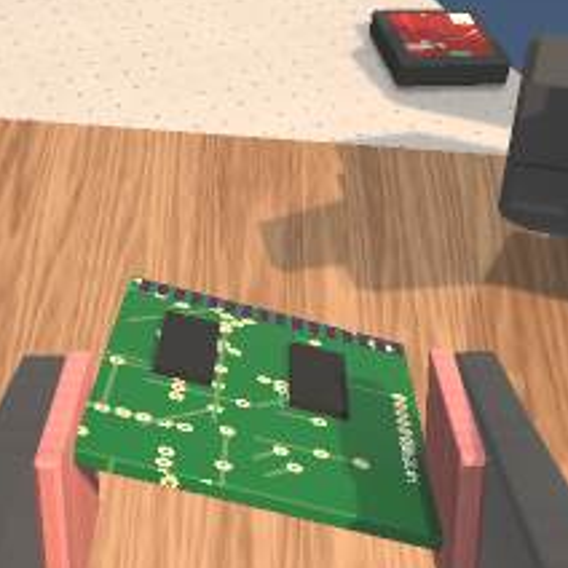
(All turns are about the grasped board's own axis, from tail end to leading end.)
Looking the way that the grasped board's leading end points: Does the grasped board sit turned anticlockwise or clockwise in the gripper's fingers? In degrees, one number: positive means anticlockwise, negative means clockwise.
-15
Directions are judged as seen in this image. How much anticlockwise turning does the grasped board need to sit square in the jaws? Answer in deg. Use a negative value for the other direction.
15
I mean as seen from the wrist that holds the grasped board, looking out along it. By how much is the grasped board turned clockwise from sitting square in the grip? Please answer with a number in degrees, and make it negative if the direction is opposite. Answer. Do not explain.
15
